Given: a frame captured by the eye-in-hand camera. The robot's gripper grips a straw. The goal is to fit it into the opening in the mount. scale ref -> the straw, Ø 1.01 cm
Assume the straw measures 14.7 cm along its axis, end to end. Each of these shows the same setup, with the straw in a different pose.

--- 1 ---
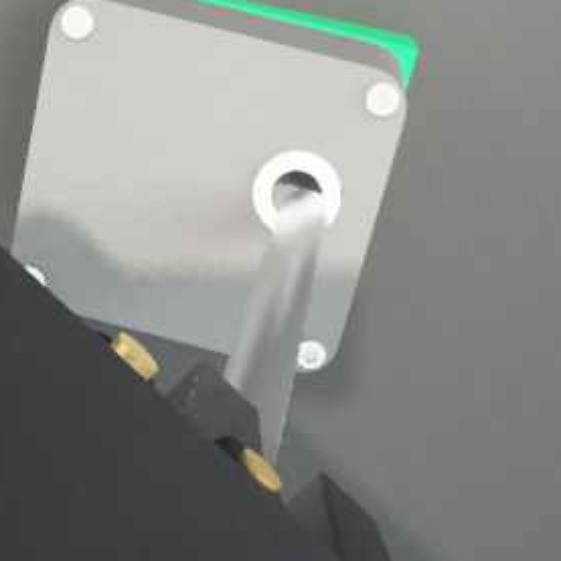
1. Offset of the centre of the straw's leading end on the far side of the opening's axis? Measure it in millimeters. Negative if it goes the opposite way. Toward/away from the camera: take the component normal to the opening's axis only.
3.0
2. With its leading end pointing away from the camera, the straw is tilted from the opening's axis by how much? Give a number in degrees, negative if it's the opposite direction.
-2

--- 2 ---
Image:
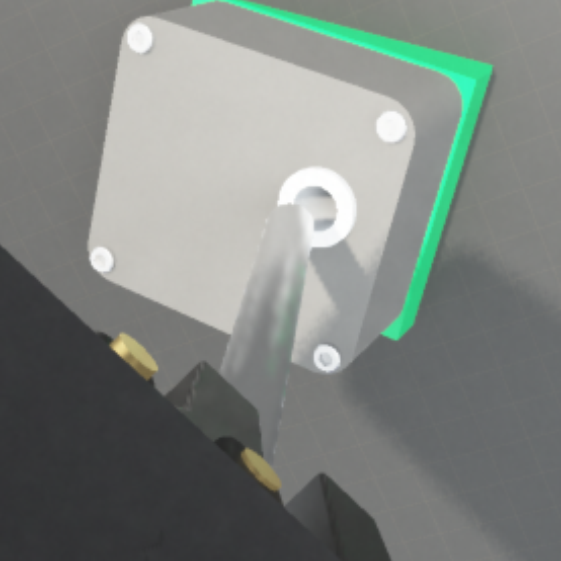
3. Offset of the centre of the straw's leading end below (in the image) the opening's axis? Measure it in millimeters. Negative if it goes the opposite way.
-1.6

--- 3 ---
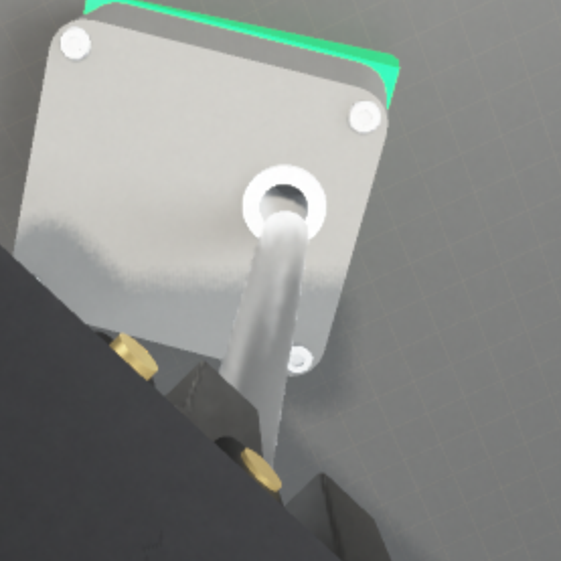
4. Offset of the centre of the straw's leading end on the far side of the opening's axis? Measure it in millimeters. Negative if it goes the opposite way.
2.2
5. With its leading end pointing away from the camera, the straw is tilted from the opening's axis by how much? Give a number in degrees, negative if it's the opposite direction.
1

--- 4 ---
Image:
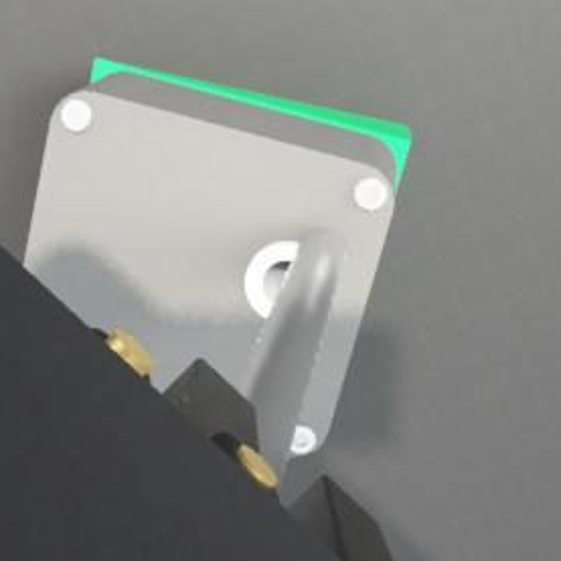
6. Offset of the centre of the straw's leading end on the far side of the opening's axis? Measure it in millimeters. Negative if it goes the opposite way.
-9.7
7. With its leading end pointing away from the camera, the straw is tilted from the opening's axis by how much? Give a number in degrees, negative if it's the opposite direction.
-1

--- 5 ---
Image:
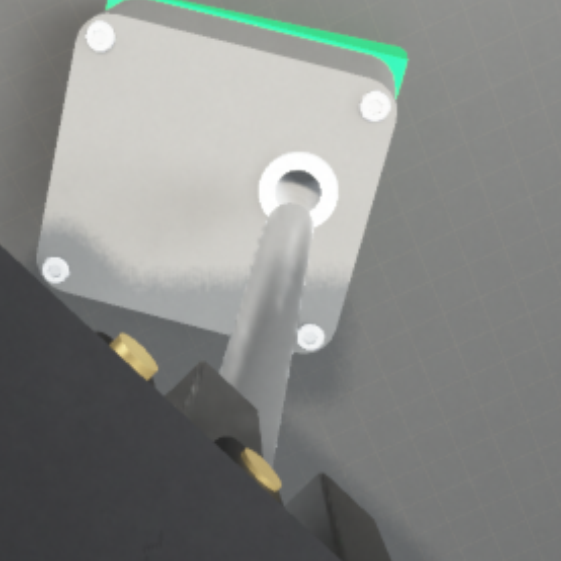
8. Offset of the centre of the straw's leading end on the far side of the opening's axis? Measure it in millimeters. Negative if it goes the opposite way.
0.0
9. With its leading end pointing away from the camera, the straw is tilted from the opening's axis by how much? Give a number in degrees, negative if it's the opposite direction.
0

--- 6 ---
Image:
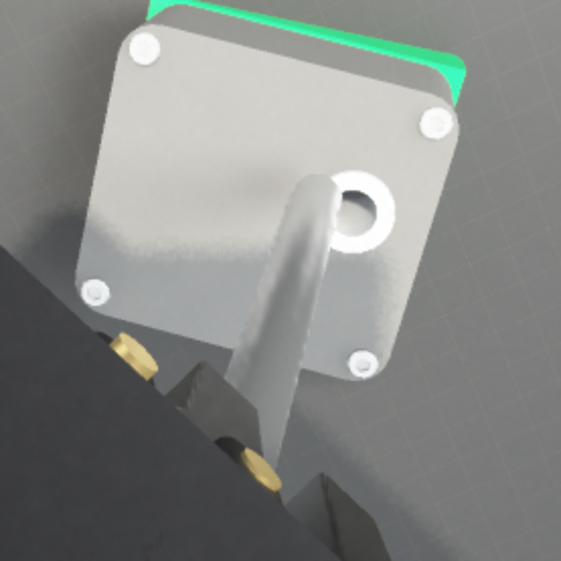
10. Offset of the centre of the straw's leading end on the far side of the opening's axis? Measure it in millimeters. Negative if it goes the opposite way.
-6.2
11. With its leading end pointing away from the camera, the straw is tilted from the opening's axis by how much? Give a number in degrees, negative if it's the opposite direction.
-3

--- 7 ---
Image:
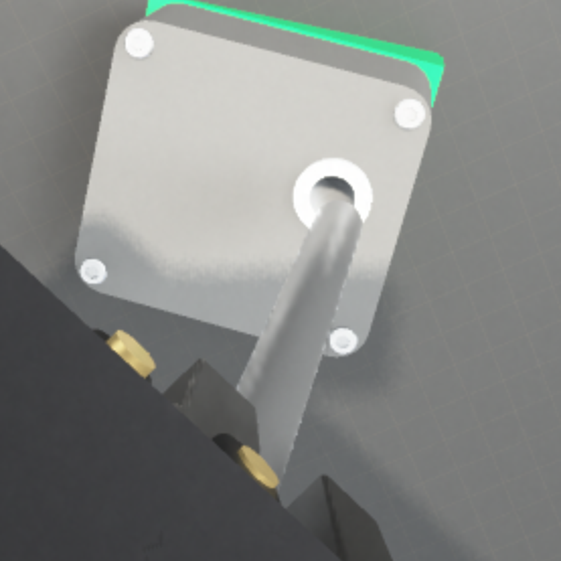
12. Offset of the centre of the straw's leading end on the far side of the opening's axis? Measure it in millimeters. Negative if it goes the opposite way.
-3.9
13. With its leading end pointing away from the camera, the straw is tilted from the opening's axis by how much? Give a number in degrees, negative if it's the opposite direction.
-1

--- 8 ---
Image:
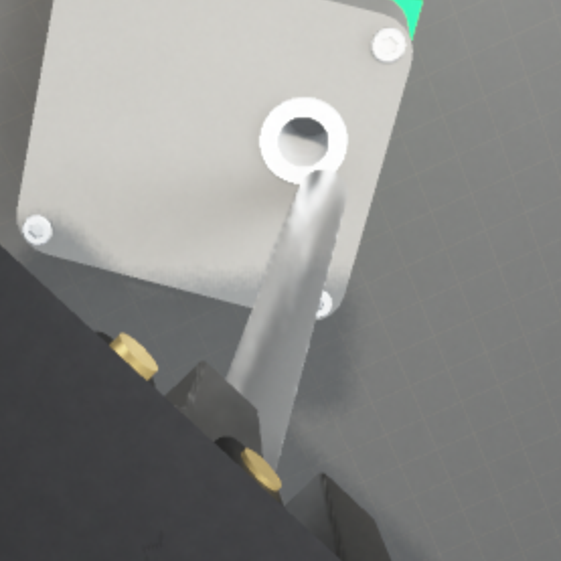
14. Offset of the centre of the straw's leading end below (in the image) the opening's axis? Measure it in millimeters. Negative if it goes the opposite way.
8.9
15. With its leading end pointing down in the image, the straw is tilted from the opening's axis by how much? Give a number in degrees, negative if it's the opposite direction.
-4
